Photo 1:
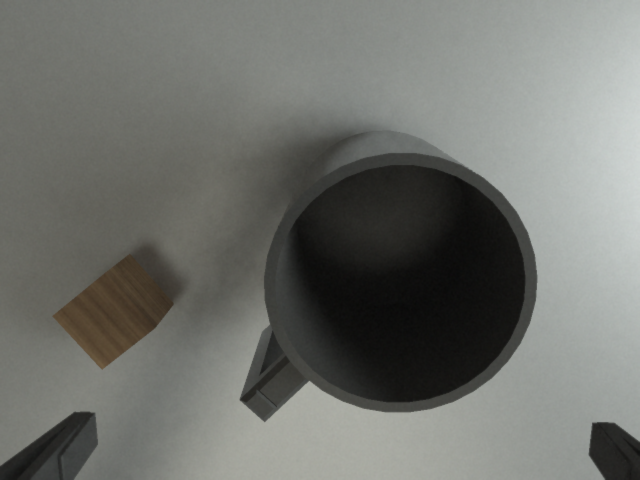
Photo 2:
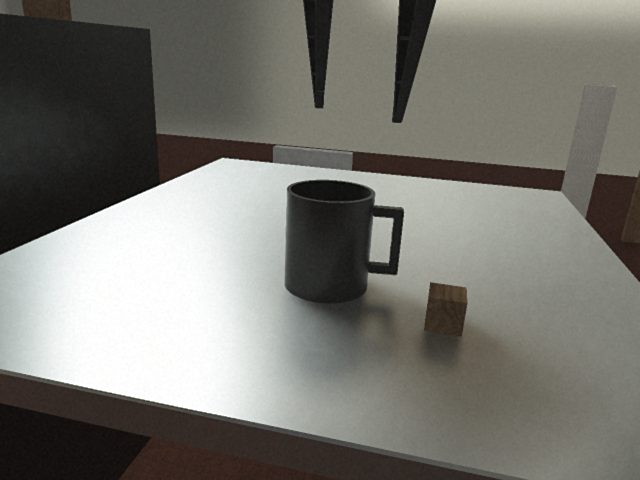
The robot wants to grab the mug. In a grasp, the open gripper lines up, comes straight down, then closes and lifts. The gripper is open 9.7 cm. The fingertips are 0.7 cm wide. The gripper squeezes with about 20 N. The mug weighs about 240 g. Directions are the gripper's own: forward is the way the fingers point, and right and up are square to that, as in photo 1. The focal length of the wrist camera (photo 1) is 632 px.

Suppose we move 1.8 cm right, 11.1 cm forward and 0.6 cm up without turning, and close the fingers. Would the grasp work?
Yes
